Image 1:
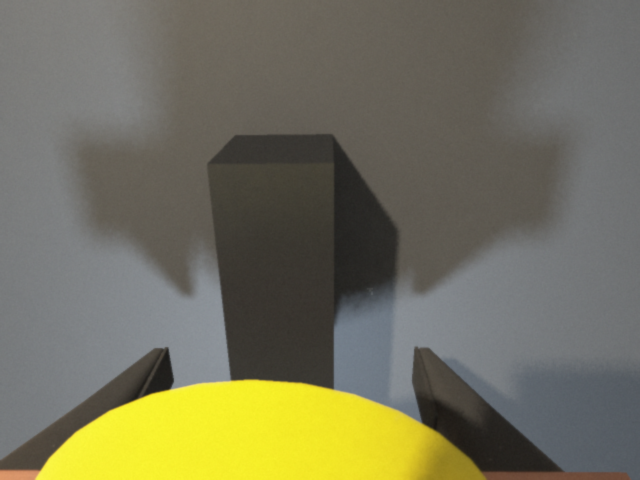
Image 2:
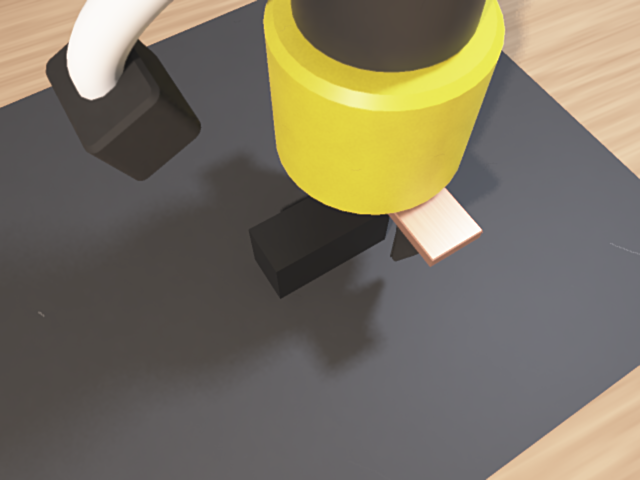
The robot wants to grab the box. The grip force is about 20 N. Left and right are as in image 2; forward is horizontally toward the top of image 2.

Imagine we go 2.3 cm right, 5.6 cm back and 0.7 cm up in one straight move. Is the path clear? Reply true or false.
false
